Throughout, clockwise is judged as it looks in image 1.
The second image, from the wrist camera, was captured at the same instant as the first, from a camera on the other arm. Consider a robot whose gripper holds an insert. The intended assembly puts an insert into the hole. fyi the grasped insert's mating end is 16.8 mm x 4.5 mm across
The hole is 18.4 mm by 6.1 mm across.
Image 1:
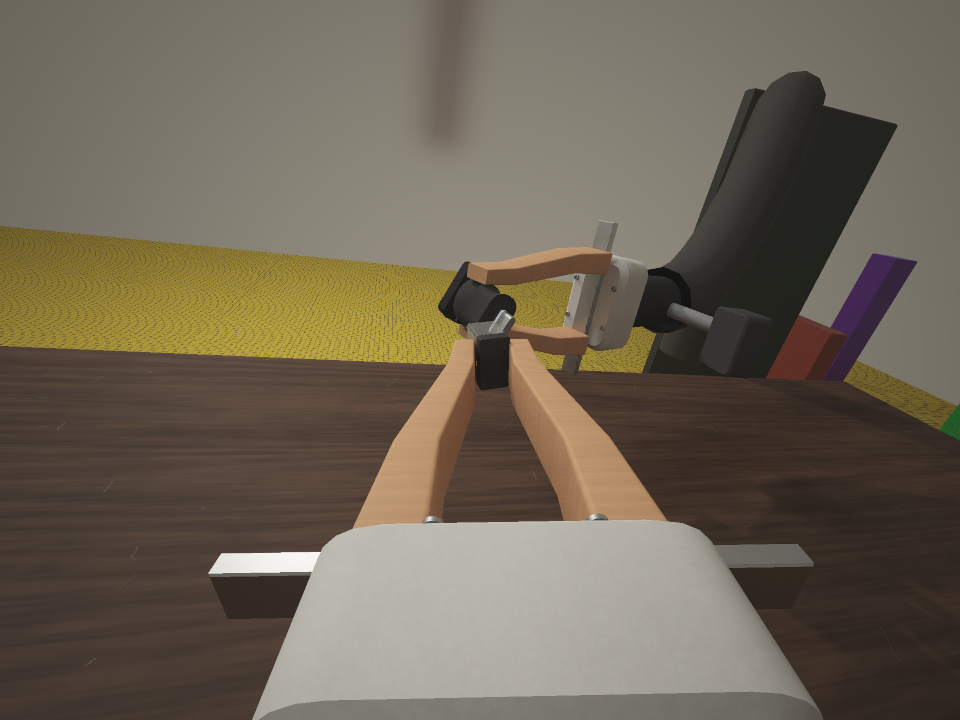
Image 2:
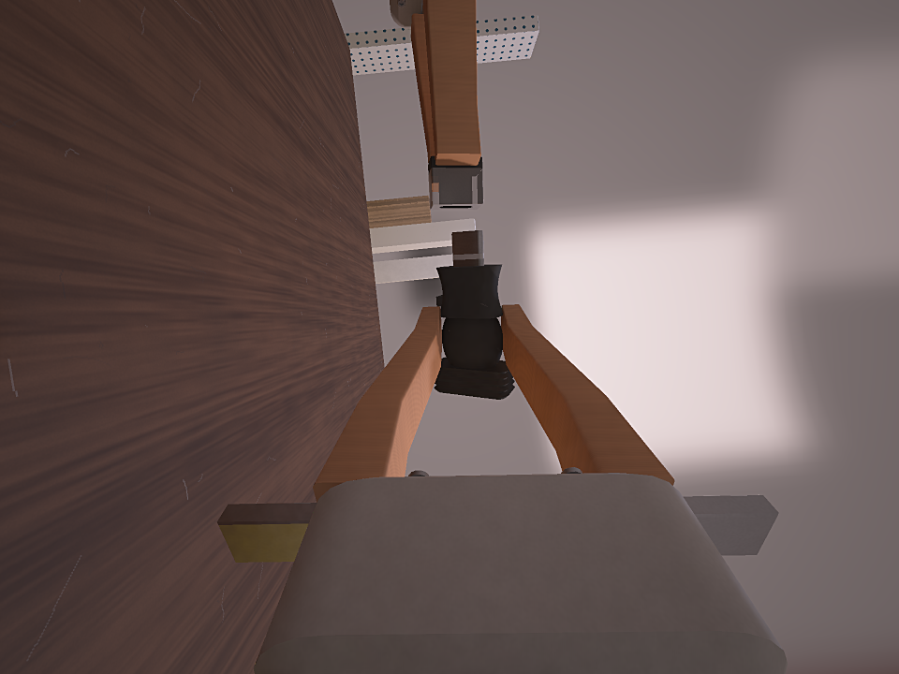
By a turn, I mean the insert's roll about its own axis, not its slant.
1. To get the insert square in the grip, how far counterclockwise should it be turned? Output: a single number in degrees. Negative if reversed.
+24.3
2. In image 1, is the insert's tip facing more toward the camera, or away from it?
Toward
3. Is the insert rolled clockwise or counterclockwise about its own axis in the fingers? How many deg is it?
24.3° clockwise
